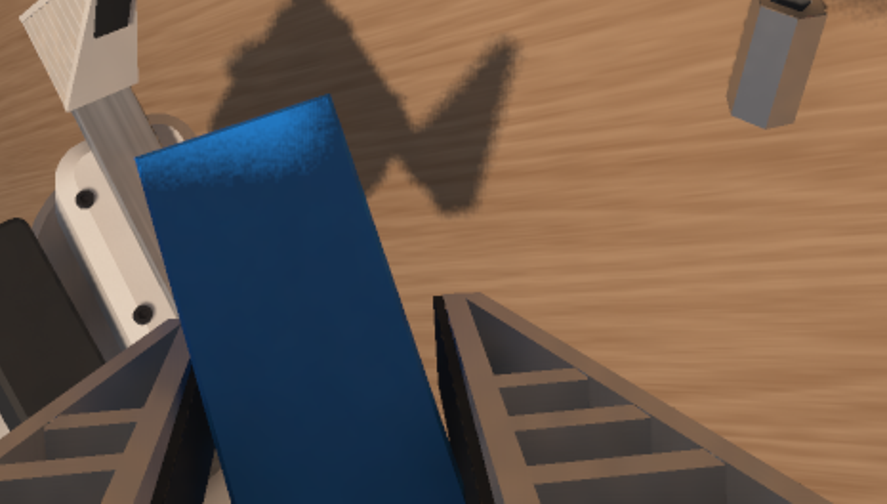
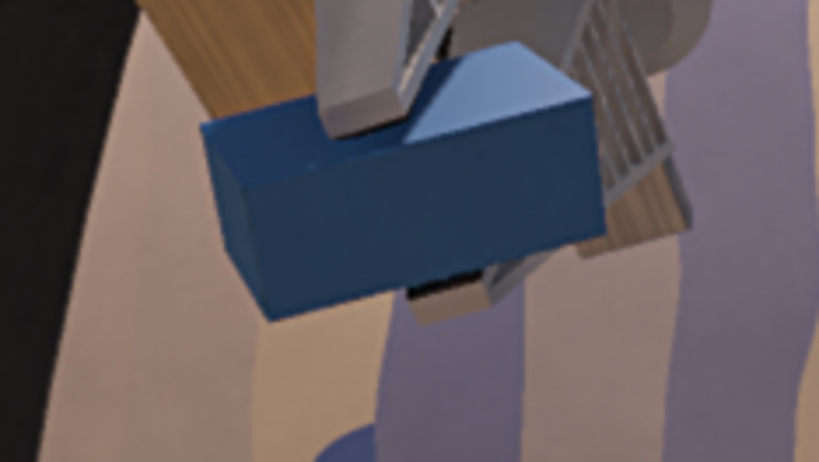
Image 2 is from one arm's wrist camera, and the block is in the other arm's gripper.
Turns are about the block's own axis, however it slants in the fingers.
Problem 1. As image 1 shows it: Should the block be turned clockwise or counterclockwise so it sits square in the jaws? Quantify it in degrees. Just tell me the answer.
Clockwise, 15 degrees

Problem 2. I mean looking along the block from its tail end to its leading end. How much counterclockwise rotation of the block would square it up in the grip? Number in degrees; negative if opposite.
-15

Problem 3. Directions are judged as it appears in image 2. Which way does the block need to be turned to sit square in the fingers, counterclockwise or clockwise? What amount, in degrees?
Counterclockwise, 15 degrees

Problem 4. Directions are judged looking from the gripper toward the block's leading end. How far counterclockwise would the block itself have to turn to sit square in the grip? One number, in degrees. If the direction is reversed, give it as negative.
-15
